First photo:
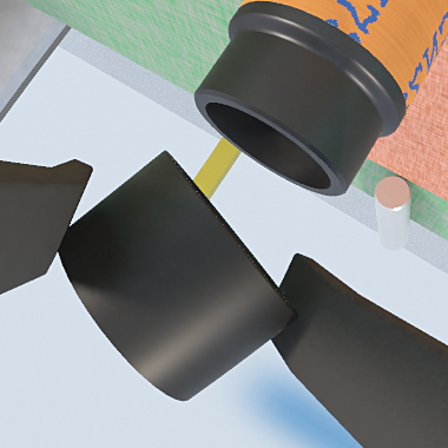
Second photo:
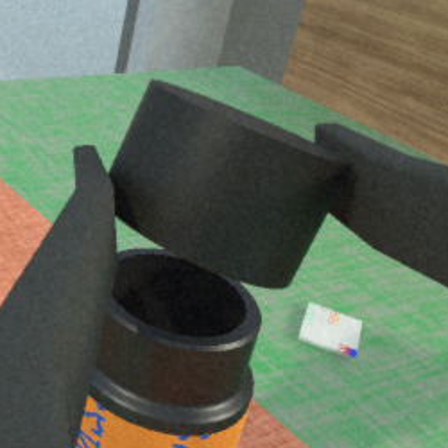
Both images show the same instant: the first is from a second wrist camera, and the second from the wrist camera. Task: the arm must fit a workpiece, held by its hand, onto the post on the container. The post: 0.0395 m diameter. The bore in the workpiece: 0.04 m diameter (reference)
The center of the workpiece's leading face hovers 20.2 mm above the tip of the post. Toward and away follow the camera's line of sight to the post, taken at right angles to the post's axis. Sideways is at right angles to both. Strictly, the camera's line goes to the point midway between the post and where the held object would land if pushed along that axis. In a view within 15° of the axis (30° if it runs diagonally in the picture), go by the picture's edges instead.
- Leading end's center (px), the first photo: (232, 232)
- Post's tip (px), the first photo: (267, 147)
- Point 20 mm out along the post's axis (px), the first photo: (215, 224)
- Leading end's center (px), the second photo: (191, 235)
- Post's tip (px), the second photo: (175, 292)
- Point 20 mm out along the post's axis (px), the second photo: (193, 219)
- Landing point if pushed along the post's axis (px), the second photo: (172, 311)
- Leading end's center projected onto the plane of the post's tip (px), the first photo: (286, 150)

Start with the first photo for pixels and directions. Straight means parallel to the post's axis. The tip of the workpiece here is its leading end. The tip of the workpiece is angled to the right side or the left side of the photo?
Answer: It is angled to the right side.

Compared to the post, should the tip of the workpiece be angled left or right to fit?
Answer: Left.

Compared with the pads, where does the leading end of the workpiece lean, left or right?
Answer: Right

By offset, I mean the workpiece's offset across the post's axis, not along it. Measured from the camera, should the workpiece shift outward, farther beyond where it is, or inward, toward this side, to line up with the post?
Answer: Outward

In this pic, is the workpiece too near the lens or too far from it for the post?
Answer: Too near

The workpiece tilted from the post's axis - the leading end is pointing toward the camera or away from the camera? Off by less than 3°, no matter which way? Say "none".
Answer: Toward

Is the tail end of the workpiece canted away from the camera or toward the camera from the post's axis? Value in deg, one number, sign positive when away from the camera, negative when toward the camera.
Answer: 7

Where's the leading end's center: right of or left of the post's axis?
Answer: Right

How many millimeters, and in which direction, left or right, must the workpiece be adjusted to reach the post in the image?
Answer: 3.9 mm, left

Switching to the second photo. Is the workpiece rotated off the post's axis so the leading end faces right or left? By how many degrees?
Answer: Left, 11°

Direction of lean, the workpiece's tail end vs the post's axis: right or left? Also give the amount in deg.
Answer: Right, 11°

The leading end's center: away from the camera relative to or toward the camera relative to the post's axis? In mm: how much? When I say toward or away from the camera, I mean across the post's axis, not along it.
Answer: Toward, 7.9 mm

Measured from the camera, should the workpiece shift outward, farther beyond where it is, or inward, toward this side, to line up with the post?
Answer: Outward
